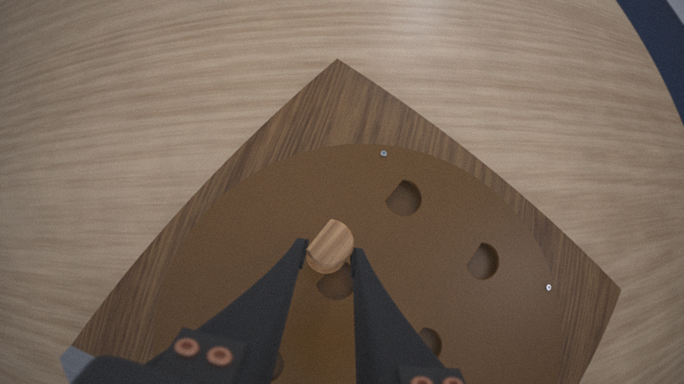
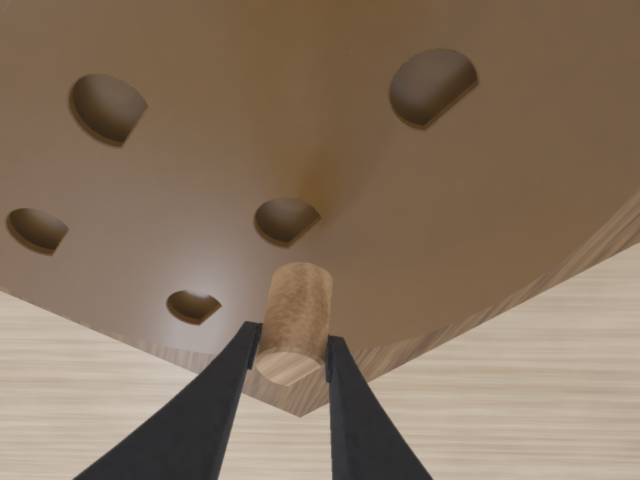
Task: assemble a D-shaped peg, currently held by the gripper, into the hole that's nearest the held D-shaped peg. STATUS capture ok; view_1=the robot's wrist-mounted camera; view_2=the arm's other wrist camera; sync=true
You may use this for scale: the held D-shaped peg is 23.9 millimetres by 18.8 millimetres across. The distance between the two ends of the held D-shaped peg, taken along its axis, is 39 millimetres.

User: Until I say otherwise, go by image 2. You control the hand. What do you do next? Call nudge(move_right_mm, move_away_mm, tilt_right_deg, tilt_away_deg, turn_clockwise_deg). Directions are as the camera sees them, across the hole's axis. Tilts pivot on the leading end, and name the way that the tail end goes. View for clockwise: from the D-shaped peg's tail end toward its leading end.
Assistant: nudge(-8.3, -13.5, 2, 0, 2)
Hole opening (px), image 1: [336, 279]
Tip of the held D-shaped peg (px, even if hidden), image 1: [325, 253]
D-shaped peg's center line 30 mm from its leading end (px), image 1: [328, 245]
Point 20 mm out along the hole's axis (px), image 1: [337, 277]
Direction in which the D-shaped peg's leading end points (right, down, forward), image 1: [-0.09, 0.32, 0.94]
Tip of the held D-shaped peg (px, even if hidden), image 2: [303, 281]
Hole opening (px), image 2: [288, 224]
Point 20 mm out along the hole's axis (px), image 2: [283, 262]
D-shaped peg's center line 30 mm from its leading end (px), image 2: [293, 347]
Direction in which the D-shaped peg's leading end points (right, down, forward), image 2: [0.10, -0.72, 0.69]
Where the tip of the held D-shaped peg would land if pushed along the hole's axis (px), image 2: [306, 251]
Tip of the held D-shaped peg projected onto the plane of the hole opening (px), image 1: [325, 257]
